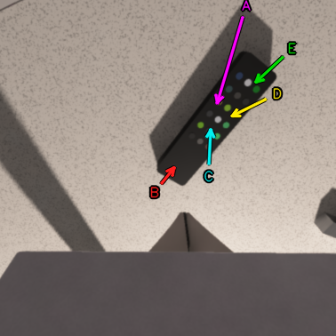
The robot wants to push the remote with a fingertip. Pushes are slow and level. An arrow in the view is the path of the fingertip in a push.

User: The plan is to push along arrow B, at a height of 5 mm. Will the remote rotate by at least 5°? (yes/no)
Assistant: no
